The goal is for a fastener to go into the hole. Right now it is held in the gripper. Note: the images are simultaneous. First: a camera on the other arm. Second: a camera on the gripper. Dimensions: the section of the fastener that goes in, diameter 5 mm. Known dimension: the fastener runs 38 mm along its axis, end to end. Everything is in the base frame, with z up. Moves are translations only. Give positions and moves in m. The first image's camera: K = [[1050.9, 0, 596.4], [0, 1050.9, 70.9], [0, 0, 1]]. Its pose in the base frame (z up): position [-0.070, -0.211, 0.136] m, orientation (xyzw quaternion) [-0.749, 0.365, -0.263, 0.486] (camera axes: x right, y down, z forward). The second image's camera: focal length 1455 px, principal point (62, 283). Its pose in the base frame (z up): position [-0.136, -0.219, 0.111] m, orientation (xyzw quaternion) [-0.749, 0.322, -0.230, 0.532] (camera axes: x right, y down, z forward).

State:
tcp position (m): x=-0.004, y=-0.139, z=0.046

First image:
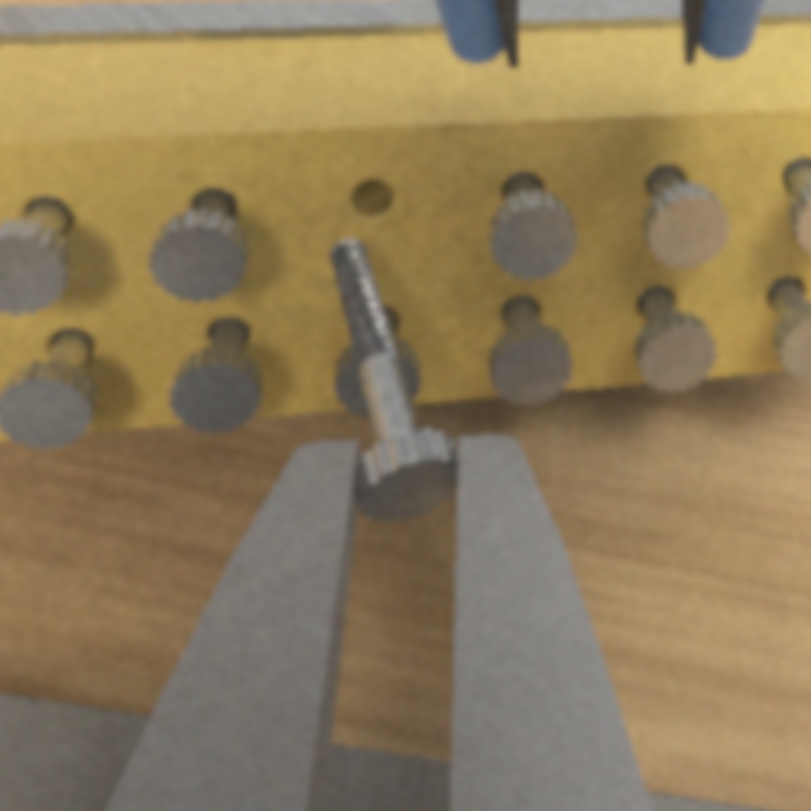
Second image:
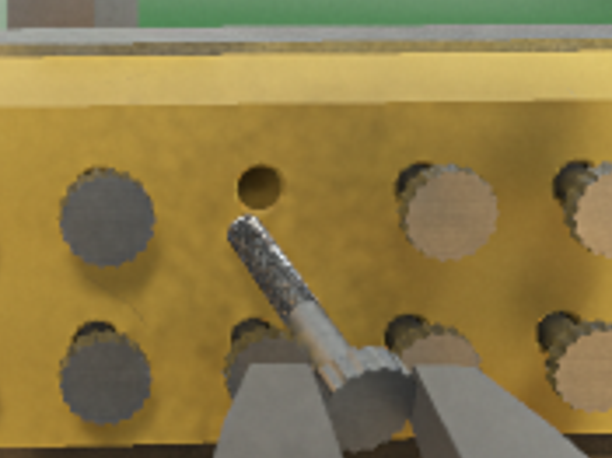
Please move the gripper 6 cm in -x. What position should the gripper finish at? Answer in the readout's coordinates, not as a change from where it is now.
x=-0.064, y=-0.139, z=0.046
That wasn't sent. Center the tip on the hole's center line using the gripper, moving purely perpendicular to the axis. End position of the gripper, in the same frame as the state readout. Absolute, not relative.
x=-0.001, y=-0.141, z=0.049
